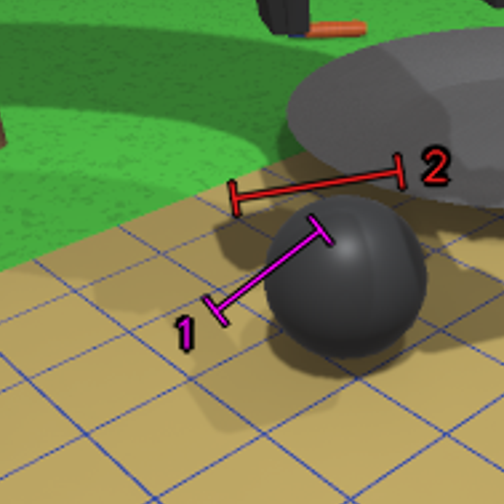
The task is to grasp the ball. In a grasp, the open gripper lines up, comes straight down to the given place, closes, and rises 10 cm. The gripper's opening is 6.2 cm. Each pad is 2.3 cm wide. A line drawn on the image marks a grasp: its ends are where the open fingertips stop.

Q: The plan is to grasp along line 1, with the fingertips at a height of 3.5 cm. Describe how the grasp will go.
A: A finger hits the ball on the way in.
